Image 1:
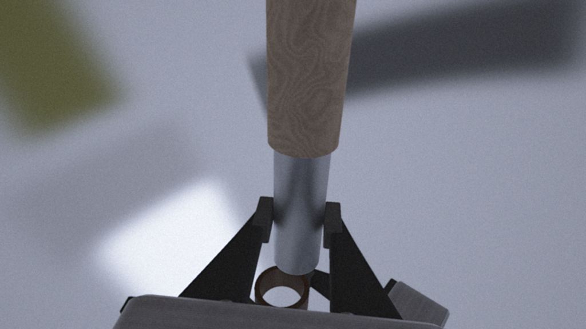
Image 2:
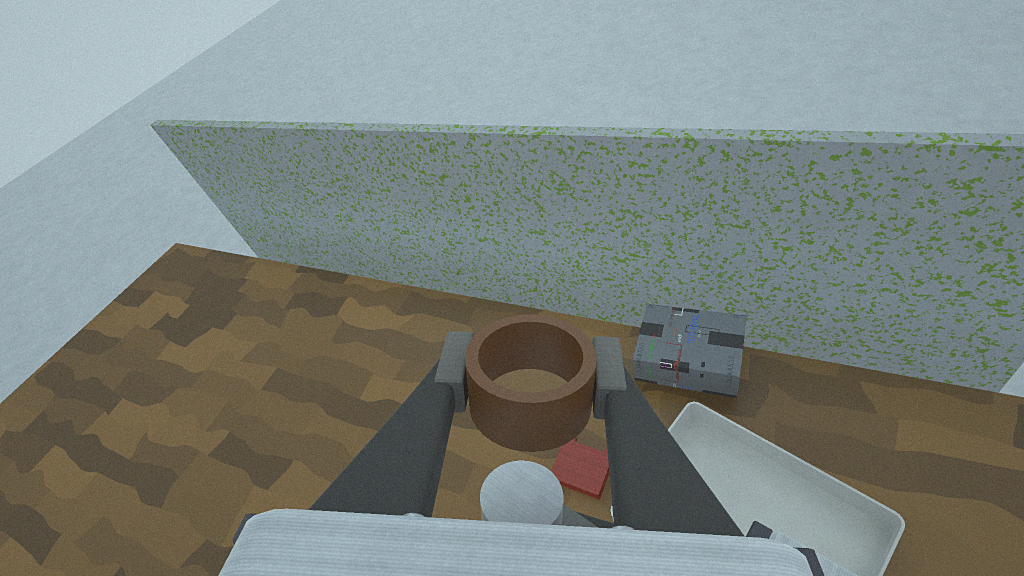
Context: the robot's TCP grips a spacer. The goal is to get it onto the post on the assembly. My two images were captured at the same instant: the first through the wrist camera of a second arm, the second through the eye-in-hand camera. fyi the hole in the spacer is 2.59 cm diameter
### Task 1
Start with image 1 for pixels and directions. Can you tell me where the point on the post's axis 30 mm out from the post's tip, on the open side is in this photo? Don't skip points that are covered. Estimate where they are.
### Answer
(294, 292)
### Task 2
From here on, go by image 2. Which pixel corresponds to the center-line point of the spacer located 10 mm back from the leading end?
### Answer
(530, 375)
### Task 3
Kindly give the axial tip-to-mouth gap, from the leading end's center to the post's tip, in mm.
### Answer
30
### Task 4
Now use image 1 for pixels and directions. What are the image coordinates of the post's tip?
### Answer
(296, 256)
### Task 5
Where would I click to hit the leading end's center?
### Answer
(282, 286)
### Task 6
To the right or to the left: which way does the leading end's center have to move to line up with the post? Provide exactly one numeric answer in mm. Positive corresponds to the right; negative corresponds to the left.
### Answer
7
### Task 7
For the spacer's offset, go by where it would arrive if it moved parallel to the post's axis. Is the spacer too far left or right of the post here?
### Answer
left
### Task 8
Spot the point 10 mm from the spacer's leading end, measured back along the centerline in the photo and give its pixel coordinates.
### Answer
(281, 297)
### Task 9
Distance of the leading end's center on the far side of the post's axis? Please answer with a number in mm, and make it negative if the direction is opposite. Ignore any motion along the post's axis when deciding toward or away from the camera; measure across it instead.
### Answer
4
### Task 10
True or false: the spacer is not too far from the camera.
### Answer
False
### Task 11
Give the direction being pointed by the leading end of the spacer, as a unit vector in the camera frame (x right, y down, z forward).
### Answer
[0.03, -0.85, -0.52]
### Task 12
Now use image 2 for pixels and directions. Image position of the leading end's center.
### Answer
(530, 402)
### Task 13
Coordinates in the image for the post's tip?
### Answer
(521, 495)
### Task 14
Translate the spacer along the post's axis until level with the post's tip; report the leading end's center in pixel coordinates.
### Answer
(529, 472)
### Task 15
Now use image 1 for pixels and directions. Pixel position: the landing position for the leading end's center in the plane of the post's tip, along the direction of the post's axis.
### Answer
(282, 250)
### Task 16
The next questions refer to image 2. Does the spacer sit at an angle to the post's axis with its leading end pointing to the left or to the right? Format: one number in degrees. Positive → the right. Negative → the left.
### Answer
0.0
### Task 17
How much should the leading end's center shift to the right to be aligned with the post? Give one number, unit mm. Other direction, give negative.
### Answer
-2
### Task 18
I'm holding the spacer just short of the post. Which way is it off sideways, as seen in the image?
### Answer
Right.
